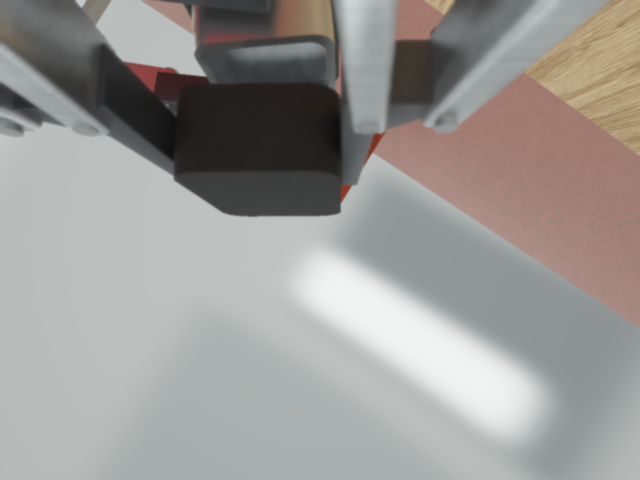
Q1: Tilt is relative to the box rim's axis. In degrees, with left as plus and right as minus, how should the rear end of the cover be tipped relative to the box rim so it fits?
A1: -5°
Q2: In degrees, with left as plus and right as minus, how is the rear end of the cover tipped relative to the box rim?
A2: +5°
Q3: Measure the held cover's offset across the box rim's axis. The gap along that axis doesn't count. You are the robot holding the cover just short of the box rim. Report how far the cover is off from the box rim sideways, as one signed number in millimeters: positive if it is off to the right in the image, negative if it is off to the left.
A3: -2.2 mm
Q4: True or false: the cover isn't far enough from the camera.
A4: False
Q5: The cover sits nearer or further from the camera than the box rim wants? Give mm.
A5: Further, 2.4 mm.
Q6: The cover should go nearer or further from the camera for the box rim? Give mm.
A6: Nearer, 2.4 mm.
